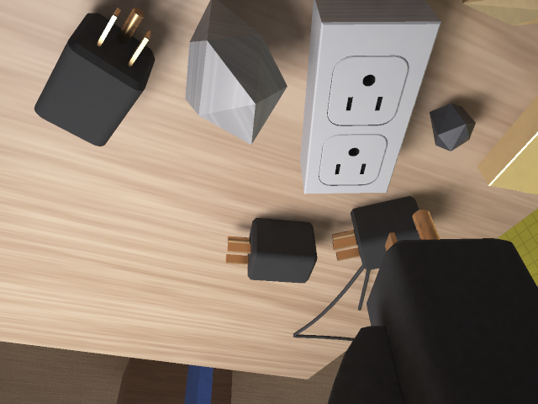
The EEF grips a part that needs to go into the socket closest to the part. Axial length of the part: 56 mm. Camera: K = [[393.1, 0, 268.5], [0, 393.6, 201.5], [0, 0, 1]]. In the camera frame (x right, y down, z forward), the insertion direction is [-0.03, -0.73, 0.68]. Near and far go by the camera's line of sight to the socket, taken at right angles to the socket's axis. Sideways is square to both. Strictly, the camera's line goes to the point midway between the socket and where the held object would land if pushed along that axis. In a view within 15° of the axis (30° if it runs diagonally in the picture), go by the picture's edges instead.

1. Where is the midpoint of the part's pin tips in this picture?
[414, 227]
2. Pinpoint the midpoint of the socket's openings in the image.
[366, 93]
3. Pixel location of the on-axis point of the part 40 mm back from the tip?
[465, 365]
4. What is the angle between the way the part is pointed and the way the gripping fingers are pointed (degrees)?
0°
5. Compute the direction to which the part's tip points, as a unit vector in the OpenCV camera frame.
[-0.03, -0.73, 0.68]
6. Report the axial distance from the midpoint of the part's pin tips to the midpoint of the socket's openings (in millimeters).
72.7 mm
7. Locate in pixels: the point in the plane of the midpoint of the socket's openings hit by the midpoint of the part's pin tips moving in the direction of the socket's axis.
[366, 93]
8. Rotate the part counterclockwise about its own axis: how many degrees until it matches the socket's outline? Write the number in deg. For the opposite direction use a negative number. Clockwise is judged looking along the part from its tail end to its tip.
0
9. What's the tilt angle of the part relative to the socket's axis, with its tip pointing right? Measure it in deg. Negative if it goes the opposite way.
0
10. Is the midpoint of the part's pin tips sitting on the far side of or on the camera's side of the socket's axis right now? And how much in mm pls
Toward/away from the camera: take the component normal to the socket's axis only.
camera's side, 0.1 mm
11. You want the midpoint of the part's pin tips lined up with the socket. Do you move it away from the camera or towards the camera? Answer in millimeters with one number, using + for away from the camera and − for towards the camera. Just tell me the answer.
0.1
